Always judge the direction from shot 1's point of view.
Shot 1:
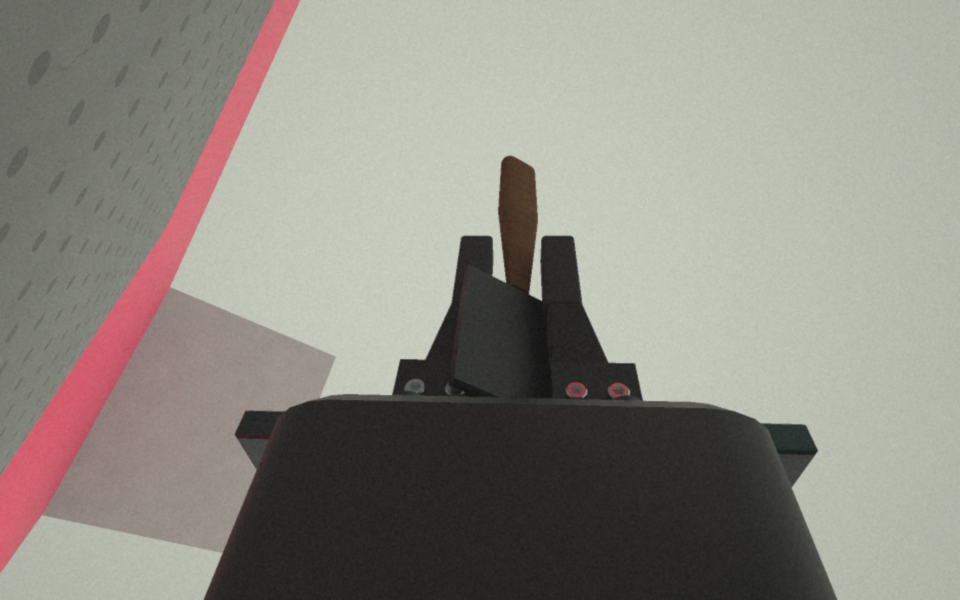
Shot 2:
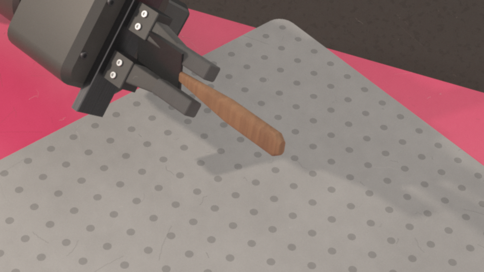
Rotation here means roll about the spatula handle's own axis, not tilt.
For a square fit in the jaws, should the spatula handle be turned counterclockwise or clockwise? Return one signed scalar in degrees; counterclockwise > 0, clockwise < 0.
31.1
